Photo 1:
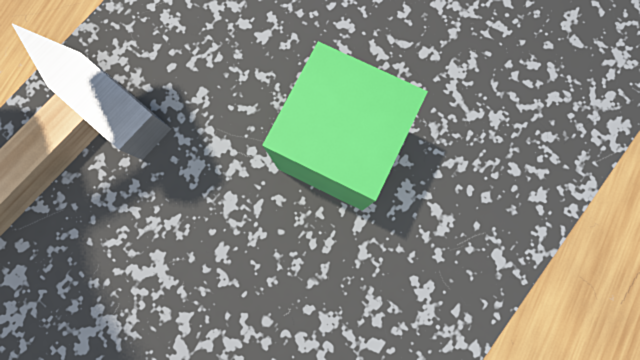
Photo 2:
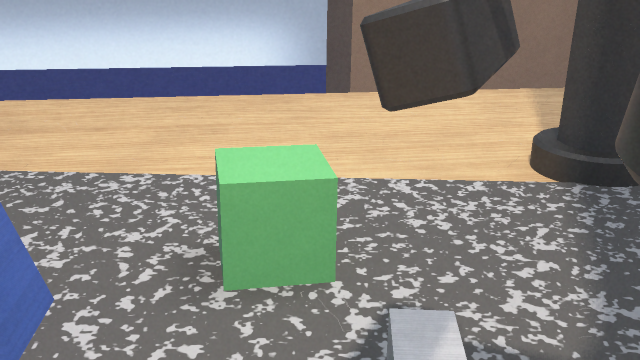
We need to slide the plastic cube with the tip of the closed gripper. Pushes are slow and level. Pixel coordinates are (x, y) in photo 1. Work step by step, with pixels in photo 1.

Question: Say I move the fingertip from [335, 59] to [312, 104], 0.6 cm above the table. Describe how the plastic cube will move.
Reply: Center of mass: [342, 135]
Looking along the push, its line passes 2.6 cm right of the center of mass.
Pushing on the right turns it counterclockwise.
Answer: It slides, and turns counterclockwise by about 30° (seen from above).
